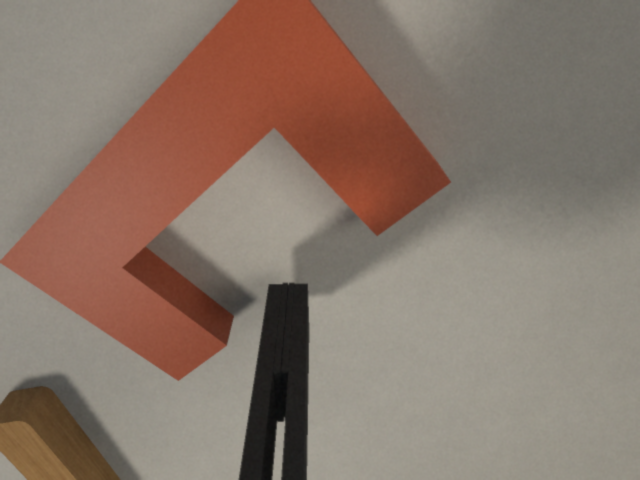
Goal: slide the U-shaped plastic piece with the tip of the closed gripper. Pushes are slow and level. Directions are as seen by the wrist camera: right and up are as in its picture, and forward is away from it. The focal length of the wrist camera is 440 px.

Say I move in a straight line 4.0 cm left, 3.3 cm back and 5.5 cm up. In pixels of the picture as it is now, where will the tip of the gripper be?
(126, 112)

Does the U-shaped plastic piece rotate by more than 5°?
No
